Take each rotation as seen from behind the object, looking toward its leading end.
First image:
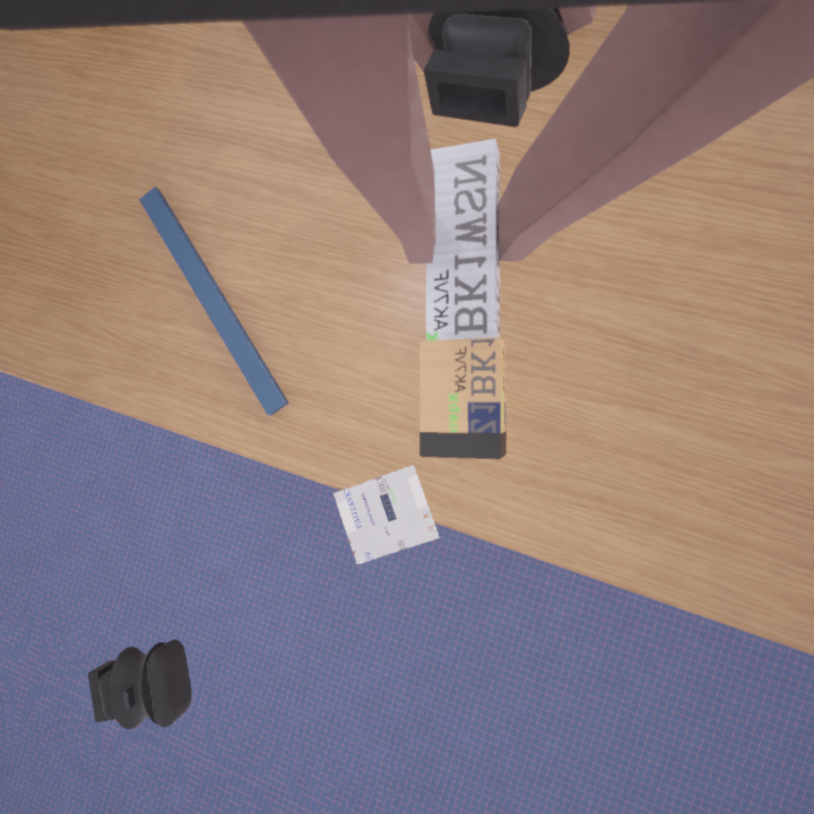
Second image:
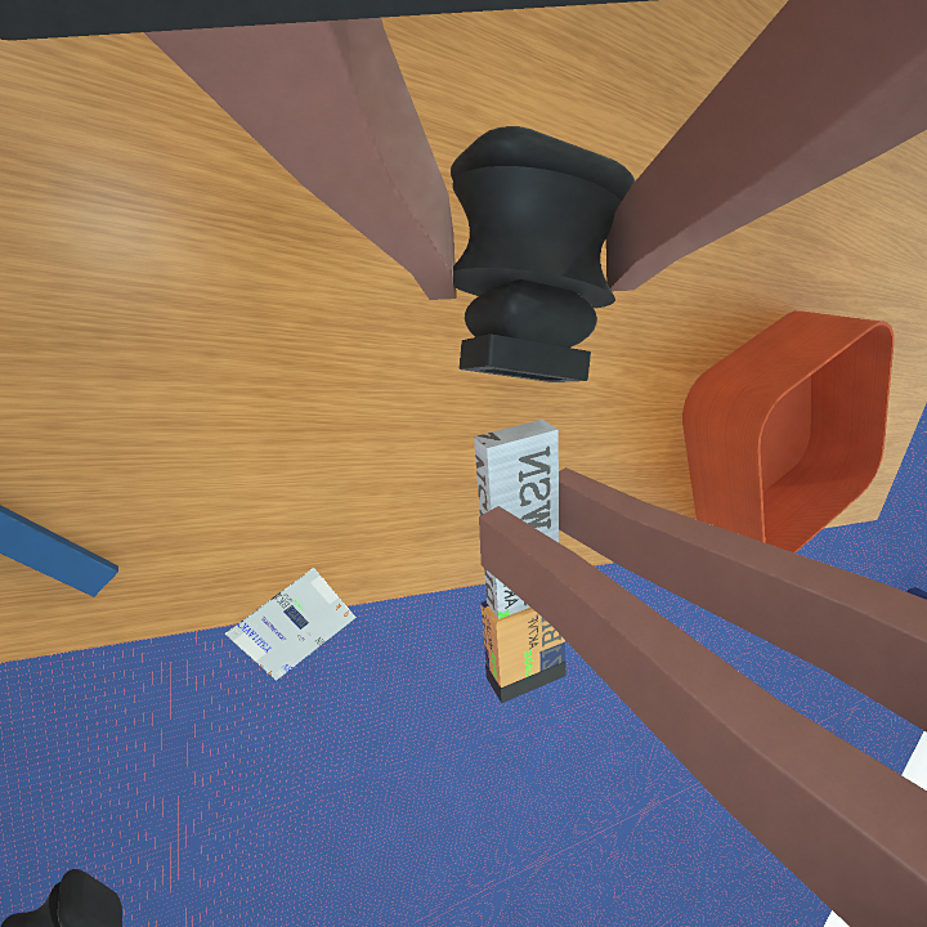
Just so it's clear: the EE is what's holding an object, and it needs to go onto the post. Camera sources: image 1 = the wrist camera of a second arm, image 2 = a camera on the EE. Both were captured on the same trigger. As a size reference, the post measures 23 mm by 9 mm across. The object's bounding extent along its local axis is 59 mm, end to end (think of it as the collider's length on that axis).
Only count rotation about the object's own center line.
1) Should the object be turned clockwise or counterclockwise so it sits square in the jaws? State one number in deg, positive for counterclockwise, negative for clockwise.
-27

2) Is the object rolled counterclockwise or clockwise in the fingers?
Counterclockwise
